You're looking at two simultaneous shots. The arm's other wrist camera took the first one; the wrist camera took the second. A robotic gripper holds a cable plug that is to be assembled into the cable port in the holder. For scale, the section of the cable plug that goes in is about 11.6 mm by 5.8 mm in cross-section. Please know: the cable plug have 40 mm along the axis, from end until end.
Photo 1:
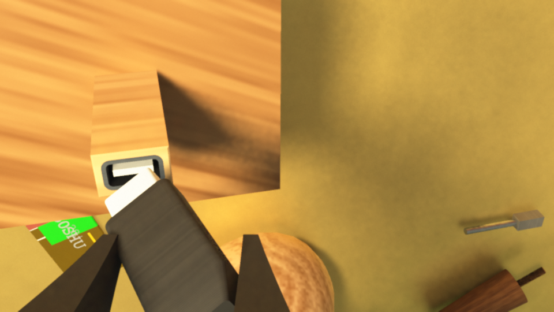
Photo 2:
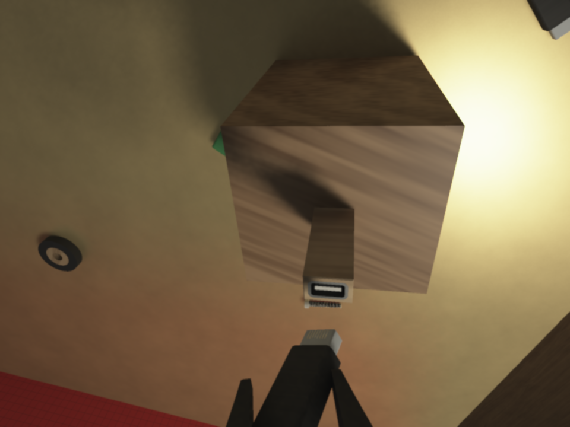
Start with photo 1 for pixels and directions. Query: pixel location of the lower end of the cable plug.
[133, 191]

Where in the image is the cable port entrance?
[133, 172]

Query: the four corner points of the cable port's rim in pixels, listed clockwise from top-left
[105, 165], [158, 158], [160, 180], [109, 187]

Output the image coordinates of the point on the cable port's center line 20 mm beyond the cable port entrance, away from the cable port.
[136, 225]

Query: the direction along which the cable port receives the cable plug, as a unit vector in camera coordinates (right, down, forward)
[-0.24, -0.52, 0.82]

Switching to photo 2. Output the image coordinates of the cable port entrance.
[327, 290]

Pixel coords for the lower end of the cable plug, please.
[324, 335]

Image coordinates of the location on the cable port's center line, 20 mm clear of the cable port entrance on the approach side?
[323, 337]

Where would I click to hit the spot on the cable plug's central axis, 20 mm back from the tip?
[300, 389]

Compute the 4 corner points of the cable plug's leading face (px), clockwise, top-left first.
[305, 329], [335, 328], [343, 341], [313, 341]

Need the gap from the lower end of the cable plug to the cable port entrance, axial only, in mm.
15

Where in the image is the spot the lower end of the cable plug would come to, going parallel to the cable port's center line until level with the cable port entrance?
[327, 300]

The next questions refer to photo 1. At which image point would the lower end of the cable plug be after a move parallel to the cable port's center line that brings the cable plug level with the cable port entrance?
[131, 153]

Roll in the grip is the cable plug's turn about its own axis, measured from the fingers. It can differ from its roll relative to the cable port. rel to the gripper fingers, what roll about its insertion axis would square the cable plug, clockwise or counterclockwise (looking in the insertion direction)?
clockwise

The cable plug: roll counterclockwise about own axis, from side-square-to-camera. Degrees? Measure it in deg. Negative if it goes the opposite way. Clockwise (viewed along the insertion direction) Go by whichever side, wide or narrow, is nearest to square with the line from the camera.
12

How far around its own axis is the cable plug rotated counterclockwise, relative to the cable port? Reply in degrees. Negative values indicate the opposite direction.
28

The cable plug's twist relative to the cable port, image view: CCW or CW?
CCW

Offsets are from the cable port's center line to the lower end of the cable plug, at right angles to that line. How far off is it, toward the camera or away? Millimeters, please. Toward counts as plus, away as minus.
+5 mm

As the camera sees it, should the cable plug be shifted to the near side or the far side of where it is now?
the far side

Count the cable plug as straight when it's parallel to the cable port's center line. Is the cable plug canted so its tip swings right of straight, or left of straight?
Left

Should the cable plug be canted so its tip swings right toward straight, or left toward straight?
Right
